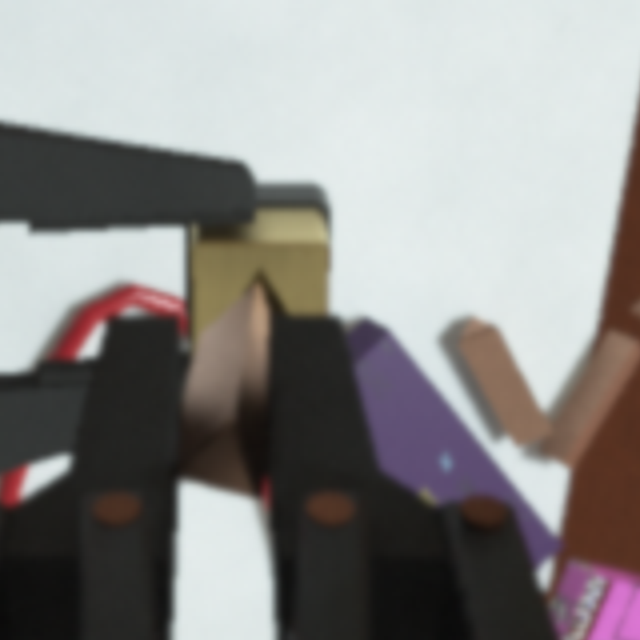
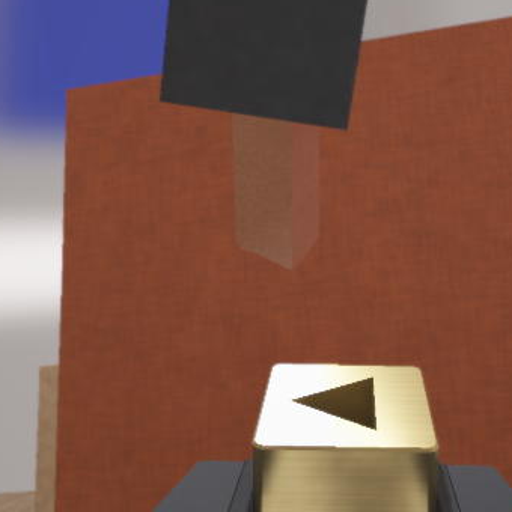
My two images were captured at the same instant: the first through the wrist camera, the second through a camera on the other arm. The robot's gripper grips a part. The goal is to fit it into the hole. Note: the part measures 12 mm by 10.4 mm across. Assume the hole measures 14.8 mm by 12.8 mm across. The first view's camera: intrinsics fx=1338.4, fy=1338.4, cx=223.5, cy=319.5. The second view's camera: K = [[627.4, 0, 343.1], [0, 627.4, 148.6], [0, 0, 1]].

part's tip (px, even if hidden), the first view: (246, 322)
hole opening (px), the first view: (260, 314)
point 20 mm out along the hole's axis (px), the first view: (263, 368)
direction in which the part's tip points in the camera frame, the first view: [0.09, -0.40, 0.91]
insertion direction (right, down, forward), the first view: [0.00, -0.41, 0.91]
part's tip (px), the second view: (283, 254)
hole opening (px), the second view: (346, 401)
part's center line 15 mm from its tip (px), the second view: (281, 149)
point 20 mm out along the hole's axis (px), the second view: (347, 271)
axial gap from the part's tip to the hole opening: 23 mm
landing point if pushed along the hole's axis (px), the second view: (283, 410)
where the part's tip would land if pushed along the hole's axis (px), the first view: (244, 263)

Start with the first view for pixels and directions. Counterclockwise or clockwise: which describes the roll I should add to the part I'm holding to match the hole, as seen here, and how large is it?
Counterclockwise, 14°.

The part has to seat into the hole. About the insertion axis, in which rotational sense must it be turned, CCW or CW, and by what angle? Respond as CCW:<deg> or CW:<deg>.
CCW:14

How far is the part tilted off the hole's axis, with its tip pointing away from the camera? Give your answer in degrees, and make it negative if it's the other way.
+1

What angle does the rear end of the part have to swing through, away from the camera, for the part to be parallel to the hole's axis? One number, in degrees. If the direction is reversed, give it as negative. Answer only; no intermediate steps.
+1

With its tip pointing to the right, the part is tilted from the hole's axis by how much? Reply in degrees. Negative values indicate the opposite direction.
+5

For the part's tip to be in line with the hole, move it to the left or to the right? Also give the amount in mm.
right, 2 mm

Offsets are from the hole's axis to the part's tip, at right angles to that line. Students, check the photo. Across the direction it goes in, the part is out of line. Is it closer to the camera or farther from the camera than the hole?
Closer

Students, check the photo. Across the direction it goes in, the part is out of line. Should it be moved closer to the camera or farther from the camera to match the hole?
Farther
